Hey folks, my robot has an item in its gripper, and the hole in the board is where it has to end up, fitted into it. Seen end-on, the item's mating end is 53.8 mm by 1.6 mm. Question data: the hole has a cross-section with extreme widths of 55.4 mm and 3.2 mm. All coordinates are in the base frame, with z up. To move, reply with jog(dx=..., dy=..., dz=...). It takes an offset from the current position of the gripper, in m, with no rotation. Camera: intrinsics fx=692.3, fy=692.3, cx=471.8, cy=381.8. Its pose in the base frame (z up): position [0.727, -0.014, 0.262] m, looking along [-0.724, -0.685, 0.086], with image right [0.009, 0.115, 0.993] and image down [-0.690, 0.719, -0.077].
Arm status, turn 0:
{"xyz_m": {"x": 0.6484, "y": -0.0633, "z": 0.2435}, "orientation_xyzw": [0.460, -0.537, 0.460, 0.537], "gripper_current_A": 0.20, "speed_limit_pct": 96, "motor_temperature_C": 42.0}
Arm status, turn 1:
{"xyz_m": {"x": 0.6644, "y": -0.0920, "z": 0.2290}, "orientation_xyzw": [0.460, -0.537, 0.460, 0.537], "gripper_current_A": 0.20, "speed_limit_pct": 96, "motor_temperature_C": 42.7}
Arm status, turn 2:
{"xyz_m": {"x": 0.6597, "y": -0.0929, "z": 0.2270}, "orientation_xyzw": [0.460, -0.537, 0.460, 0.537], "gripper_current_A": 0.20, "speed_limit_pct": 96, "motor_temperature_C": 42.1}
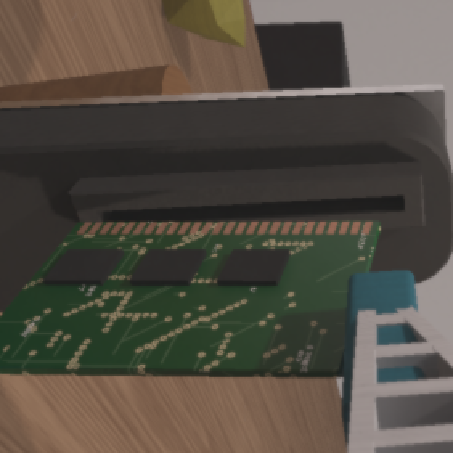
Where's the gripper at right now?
{"x": 0.6597, "y": -0.0929, "z": 0.2270}
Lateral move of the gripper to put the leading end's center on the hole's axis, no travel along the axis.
jog(dx=-0.0011, dy=0.0002, dz=0.0033)
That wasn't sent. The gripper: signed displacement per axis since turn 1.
{"x": -0.0047, "y": -0.0009, "z": -0.0020}
